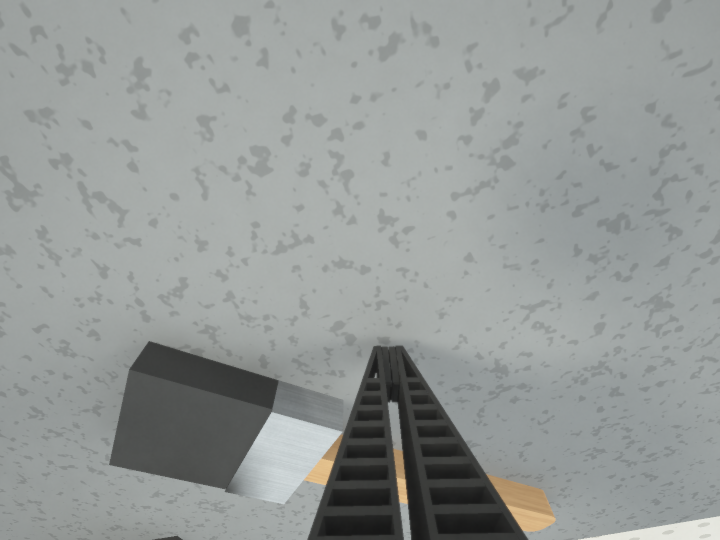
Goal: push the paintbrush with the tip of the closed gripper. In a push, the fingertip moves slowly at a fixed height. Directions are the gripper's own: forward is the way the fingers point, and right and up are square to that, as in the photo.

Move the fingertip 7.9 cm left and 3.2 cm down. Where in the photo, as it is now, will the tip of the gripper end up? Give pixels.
(172, 418)

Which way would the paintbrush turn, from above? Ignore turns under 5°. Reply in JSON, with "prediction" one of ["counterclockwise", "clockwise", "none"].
{"prediction": "counterclockwise"}
